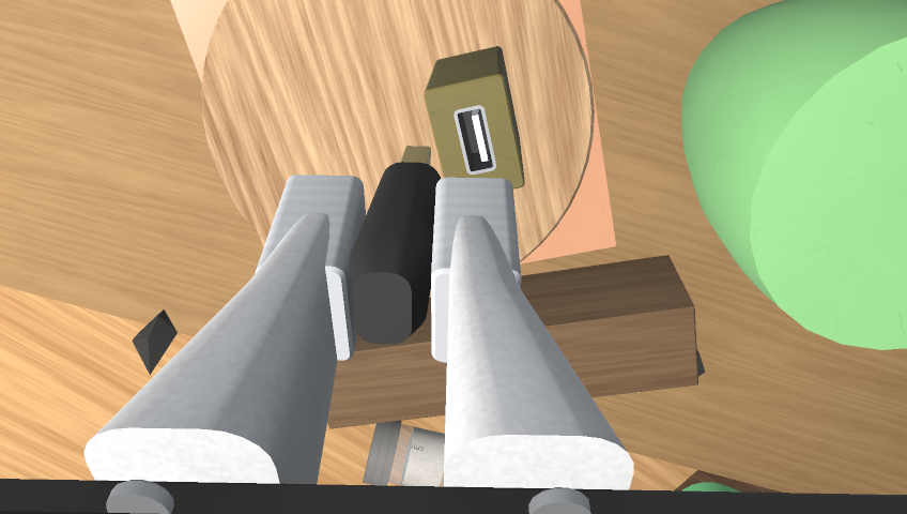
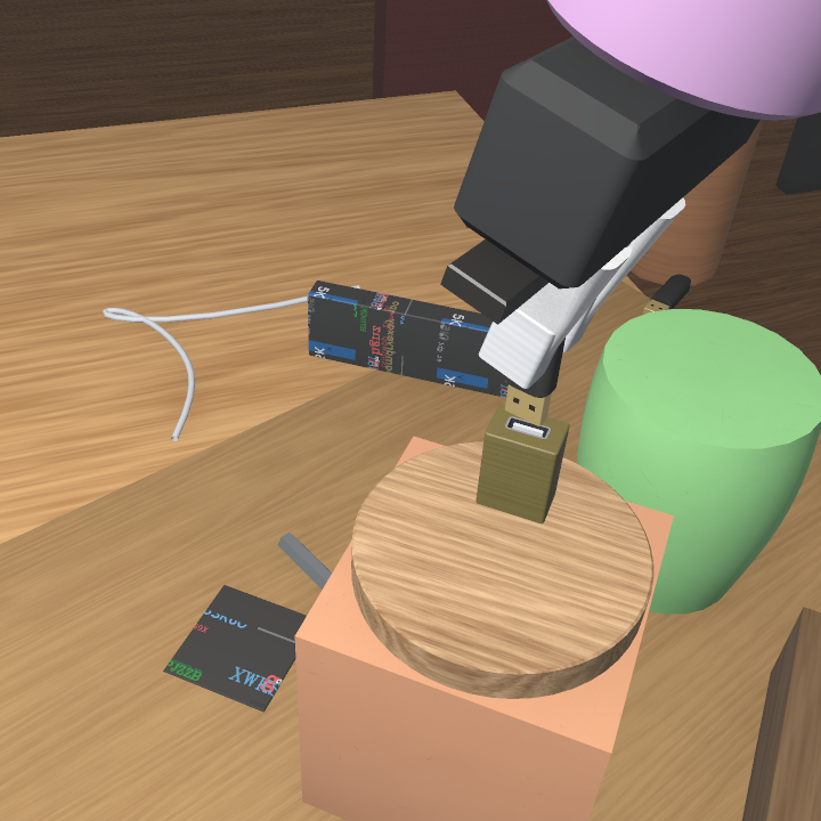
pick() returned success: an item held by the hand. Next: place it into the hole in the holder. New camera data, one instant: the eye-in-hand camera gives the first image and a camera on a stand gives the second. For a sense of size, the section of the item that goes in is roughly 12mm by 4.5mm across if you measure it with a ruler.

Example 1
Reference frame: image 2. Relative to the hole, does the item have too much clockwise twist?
Yes.
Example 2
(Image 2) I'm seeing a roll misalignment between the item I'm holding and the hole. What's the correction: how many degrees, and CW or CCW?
14.0° CCW
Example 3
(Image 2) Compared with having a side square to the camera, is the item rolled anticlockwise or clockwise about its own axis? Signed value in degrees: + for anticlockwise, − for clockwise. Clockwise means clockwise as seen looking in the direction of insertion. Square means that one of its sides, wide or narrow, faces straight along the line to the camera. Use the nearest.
-24.5
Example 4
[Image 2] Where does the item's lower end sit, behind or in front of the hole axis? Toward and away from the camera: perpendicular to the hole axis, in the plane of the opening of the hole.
in front
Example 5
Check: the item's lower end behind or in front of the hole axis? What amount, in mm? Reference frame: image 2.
10.4 mm in front
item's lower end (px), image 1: (418, 177)
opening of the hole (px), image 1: (475, 140)
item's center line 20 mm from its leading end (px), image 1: (407, 219)
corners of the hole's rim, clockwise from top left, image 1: (456, 113), (480, 108), (493, 167), (470, 171)
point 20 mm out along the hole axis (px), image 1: (473, 174)
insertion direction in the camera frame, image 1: [0.05, -0.44, 0.90]
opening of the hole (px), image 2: (527, 427)
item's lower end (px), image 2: (525, 415)
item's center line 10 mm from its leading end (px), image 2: (529, 388)
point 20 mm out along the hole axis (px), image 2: (536, 378)
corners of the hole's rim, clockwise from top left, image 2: (511, 417), (548, 428), (544, 438), (506, 426)
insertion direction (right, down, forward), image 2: [-0.05, 0.75, 0.66]
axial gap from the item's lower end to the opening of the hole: 13.9 mm
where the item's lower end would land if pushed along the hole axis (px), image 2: (519, 449)
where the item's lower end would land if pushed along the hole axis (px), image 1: (424, 154)
